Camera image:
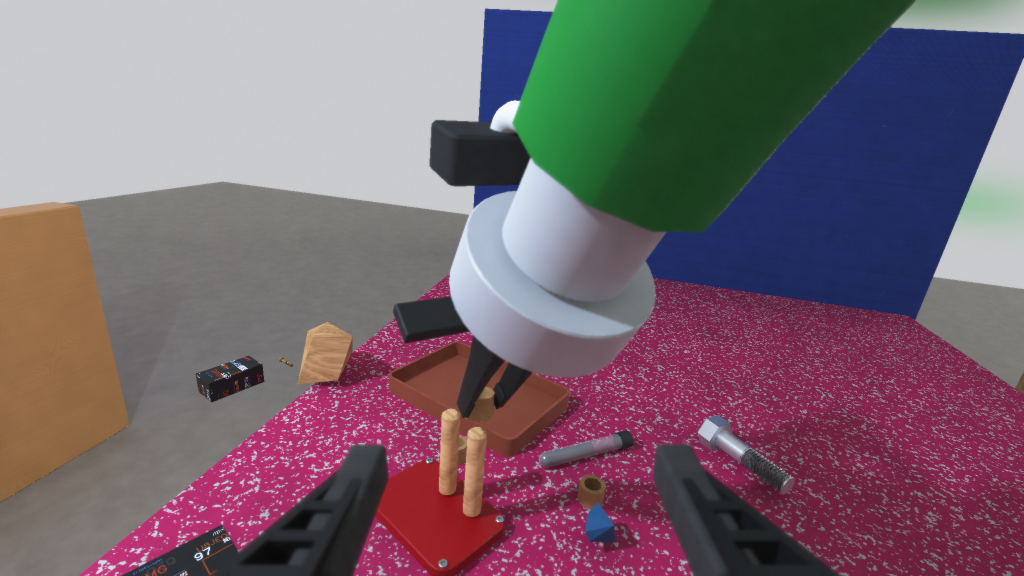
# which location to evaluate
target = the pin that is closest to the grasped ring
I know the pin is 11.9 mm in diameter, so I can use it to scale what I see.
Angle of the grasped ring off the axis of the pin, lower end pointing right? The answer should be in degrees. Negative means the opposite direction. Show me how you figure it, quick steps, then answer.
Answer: Lower end at (478, 414)
10 mm back along its center line: (478, 399)
If it were straight, that would be at (479, 400)
The difference has a component of 0.8 px left
At about 1.68 px/mm, that's 0.8 / 1.68 = 0.5 mm
Its top leans asin(0.5 / 10) = 3° that way, so its lower end points right
Final answer: 3
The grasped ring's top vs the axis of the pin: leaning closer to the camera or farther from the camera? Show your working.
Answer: Lower end at (478, 414)
10 mm back along its center line: (478, 399)
If it were straight, that would be at (479, 400)
The difference has a component of 1.1 px farther from the camera
At about 0.95 px/mm, that's 1.1 / 0.95 = 1.2 mm
Its top leans asin(1.2 / 10) = 7° that way, so its lower end points closer to the camera
Final answer: Farther
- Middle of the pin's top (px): (477, 430)
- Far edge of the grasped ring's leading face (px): (479, 407)
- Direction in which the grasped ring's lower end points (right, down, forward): [-0.03, 0.97, 0.23]
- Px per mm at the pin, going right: 1.6
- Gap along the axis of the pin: 11.7 mm
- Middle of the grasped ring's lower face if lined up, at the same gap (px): (478, 414)
